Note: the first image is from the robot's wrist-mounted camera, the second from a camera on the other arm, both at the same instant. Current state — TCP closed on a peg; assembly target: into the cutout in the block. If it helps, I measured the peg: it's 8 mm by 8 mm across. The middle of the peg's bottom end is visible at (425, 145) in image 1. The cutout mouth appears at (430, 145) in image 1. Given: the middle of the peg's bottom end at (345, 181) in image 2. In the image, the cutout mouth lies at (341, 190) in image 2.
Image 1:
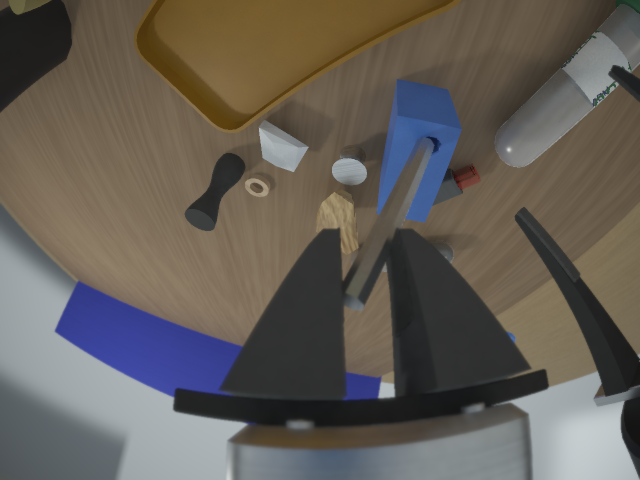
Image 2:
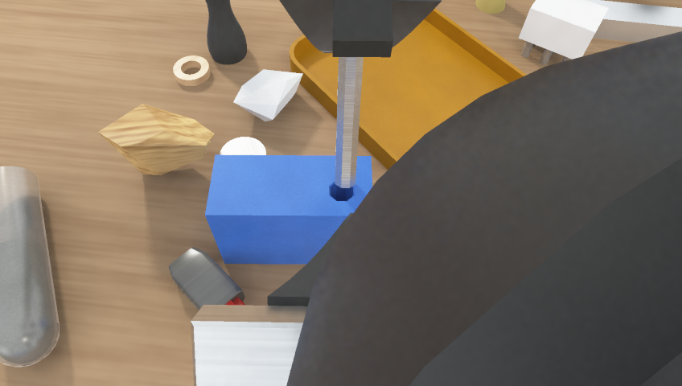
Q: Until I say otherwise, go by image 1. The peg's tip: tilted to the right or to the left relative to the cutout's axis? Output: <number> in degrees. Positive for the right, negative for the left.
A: 15
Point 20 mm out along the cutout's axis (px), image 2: (342, 160)
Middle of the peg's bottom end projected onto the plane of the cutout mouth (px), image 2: (344, 184)
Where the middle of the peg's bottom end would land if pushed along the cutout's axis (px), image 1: (424, 142)
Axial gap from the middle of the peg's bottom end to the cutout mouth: 2.3 mm
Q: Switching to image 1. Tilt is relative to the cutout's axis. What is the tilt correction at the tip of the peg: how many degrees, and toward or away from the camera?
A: 6° toward the camera
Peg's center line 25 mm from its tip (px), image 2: (347, 128)
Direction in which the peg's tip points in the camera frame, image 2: [-0.03, 0.76, 0.64]
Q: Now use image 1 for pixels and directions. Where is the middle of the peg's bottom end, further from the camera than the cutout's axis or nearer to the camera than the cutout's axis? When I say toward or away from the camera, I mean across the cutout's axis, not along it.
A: Nearer
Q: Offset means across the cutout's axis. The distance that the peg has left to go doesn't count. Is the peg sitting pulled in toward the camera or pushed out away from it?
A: Pulled in toward the camera, 2.2 mm.
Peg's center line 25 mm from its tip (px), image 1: (411, 176)
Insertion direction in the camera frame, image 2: [-0.02, 0.55, 0.83]
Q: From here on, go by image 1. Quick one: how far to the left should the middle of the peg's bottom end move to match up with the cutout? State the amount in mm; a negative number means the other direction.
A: -2.2
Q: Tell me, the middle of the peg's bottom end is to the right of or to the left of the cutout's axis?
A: Left
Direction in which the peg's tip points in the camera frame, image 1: [0.47, -0.71, 0.52]
